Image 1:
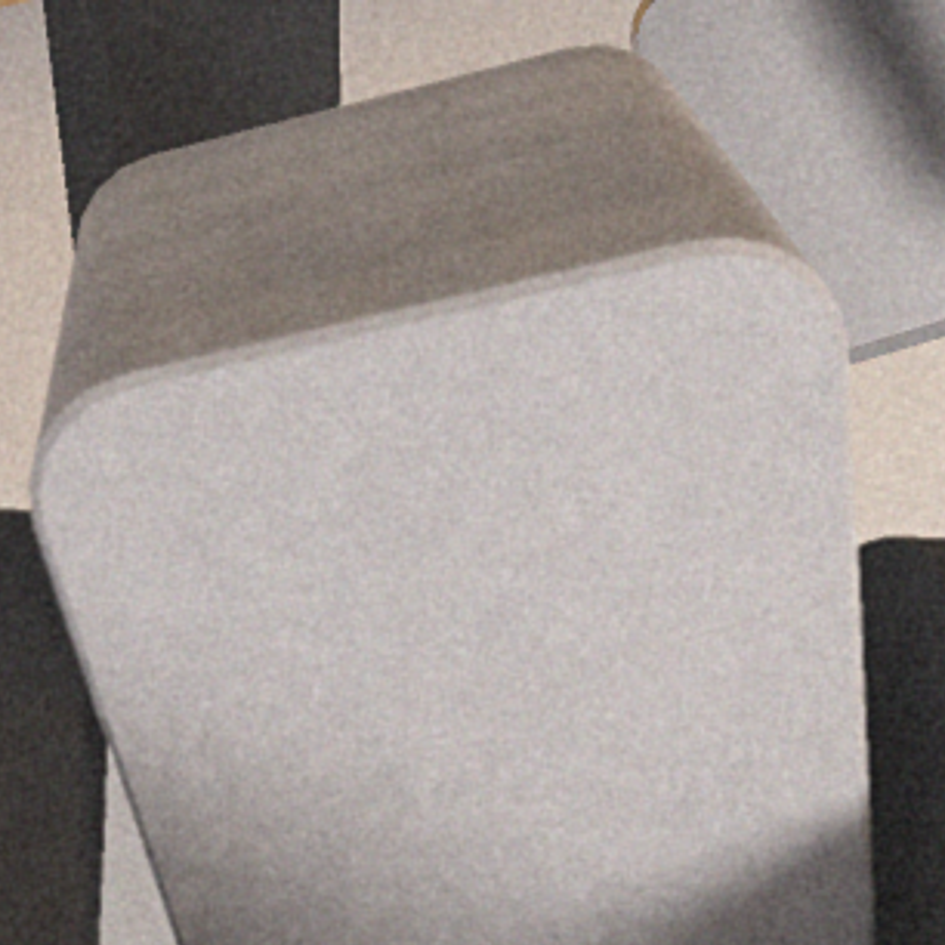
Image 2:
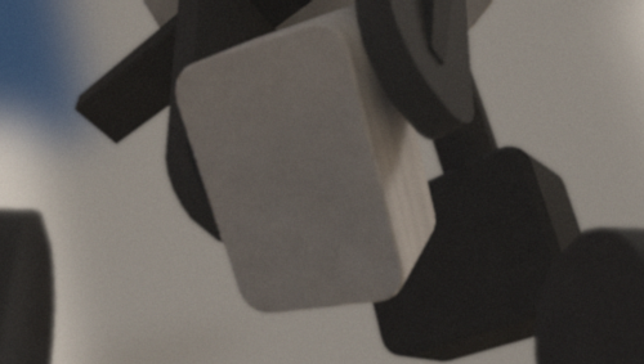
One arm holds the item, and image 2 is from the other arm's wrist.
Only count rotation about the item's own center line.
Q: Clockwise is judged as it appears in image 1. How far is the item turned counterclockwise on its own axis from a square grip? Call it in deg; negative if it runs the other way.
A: 16
